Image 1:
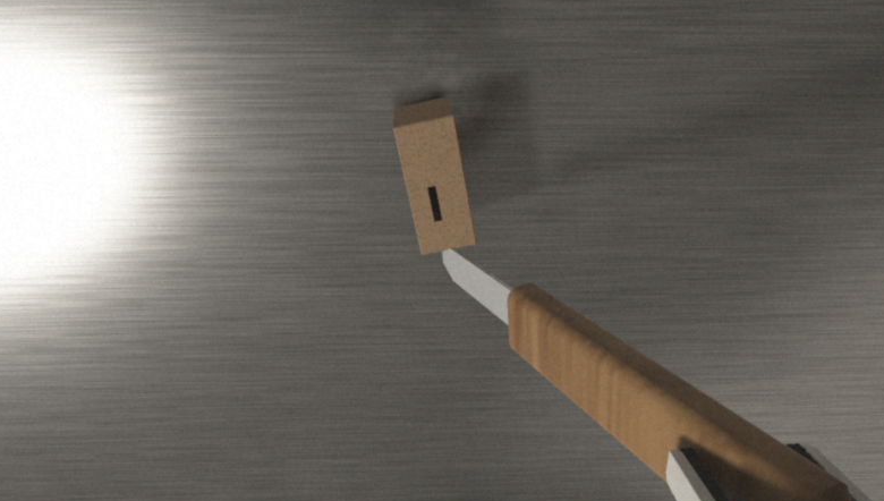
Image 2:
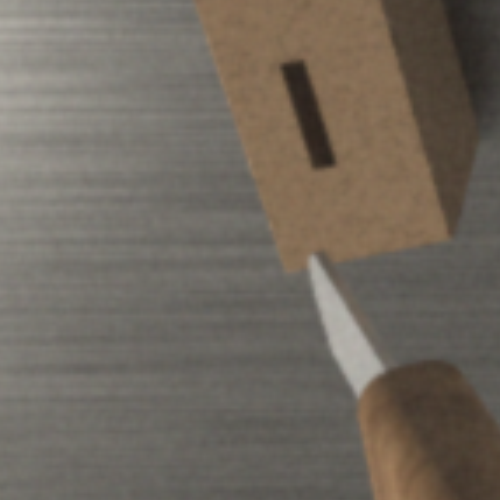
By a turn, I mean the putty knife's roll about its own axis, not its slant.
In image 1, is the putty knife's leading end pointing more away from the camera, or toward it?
away
